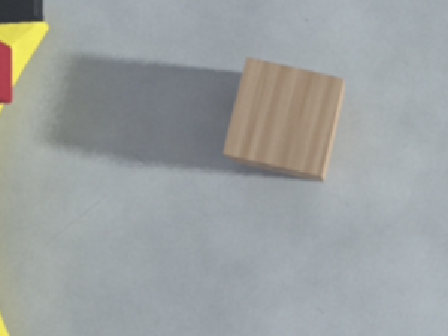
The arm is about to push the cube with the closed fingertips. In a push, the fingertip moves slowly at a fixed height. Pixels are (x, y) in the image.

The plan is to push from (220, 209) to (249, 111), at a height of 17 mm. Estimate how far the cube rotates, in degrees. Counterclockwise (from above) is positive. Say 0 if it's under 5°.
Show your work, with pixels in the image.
In the image, it goes mostly up.
The center of mass is at (286, 121).
The push's line passes left of the center of mass.
Pushing up, left of the center of mass, turns it clockwise.
Answer: -43
